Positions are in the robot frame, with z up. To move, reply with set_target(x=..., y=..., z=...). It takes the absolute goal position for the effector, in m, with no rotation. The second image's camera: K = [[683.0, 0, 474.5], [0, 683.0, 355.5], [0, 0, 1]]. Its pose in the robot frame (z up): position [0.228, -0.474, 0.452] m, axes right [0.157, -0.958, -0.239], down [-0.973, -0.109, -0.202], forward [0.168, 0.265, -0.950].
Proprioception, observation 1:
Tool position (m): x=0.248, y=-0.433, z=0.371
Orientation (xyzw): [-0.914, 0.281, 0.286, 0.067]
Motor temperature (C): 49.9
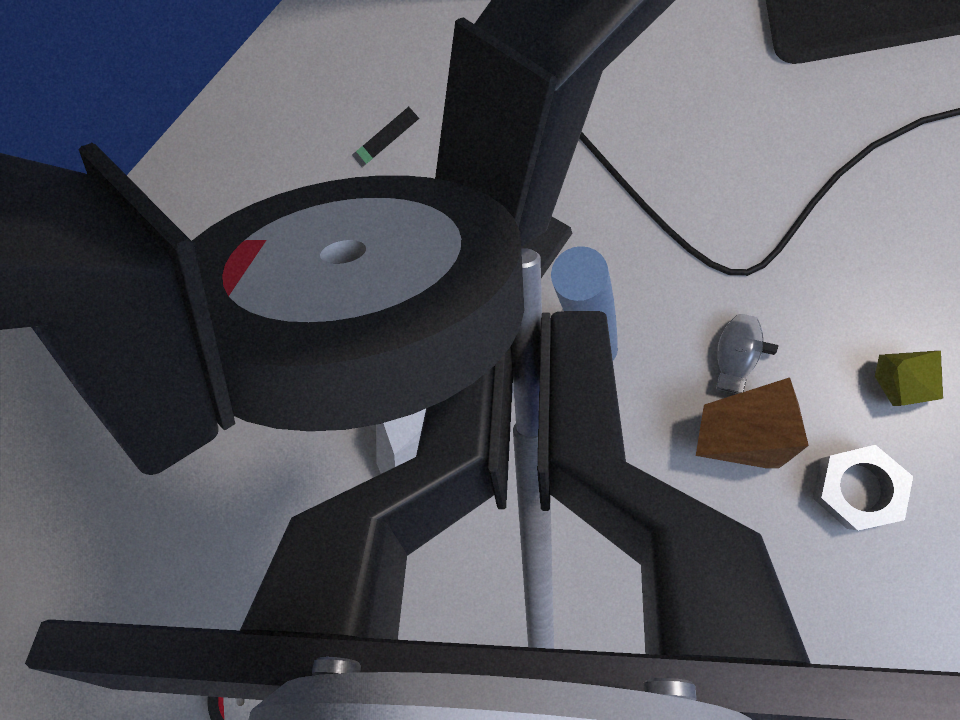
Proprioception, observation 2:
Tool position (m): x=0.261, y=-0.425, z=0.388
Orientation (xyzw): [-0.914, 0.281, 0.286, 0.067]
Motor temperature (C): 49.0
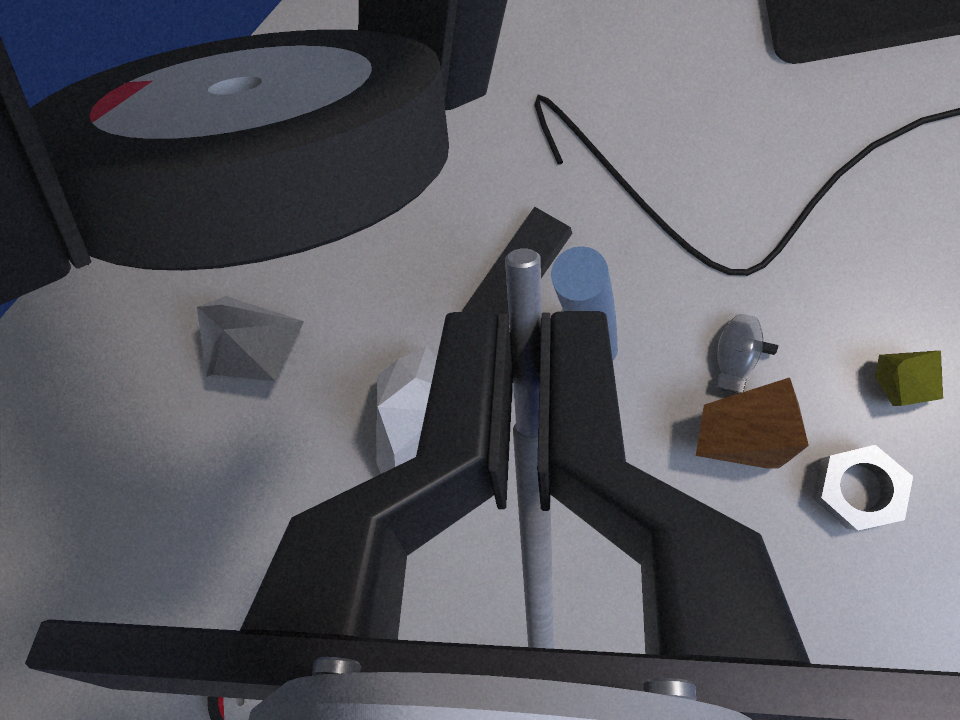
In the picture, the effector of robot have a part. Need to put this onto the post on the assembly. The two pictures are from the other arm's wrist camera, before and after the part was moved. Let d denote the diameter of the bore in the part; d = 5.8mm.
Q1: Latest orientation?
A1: [-0.914, 0.281, 0.286, 0.067]
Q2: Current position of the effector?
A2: x=0.261, y=-0.425, z=0.388
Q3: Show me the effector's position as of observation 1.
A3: x=0.248, y=-0.433, z=0.371
